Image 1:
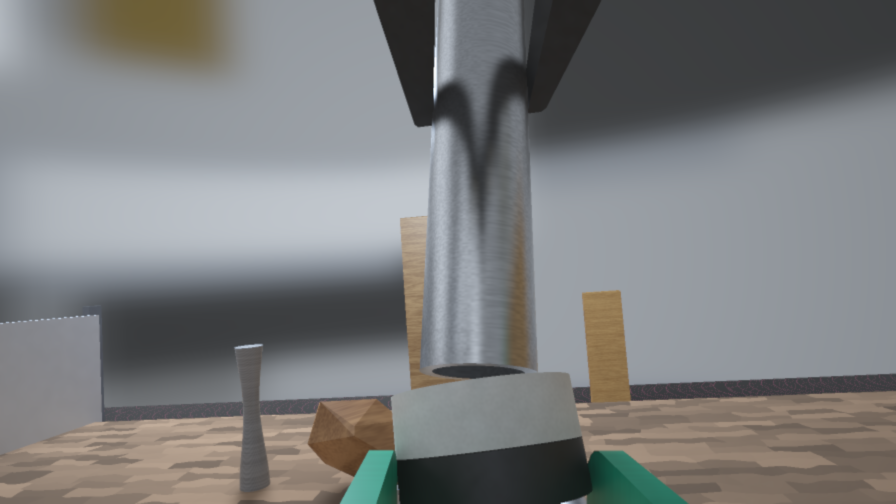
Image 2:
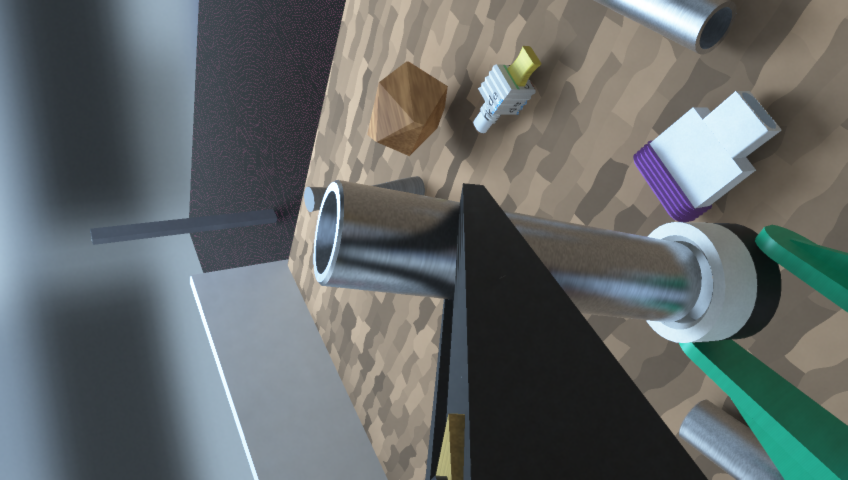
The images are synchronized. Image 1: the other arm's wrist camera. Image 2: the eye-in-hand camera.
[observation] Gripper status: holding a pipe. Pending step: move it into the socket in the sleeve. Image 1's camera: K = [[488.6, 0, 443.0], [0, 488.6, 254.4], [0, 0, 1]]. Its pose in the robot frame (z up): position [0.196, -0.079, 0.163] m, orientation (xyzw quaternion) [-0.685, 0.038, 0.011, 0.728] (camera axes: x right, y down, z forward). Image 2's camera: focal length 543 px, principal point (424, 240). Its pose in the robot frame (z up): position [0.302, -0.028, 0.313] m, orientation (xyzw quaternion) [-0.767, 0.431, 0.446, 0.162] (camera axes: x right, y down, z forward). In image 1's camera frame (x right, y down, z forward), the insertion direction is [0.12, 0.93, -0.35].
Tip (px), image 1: (478, 372)
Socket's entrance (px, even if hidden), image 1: (479, 387)
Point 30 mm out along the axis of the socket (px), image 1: (462, 268)
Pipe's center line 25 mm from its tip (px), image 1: (478, 274)
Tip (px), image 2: (666, 281)
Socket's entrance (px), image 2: (674, 282)
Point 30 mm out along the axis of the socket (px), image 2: (602, 283)
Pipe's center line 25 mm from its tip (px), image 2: (610, 273)
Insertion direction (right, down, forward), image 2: [0.95, 0.00, 0.32]
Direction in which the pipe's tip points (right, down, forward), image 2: [0.91, 0.14, 0.38]
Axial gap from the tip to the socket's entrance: 3.4 mm
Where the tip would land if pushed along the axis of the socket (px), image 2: (674, 281)
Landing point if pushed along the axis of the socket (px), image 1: (480, 387)
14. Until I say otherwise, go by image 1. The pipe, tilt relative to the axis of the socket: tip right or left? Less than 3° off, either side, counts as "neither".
Left
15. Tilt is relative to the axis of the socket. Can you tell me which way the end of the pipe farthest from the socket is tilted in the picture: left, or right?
Right
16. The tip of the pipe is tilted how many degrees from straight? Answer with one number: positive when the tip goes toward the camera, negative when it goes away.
+2°
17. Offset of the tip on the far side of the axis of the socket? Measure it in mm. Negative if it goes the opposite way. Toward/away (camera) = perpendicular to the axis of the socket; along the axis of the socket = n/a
0.2
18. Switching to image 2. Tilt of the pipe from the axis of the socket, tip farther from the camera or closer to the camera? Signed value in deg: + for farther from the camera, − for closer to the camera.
5
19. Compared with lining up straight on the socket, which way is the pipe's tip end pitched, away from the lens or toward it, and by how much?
Away from the lens, 5°
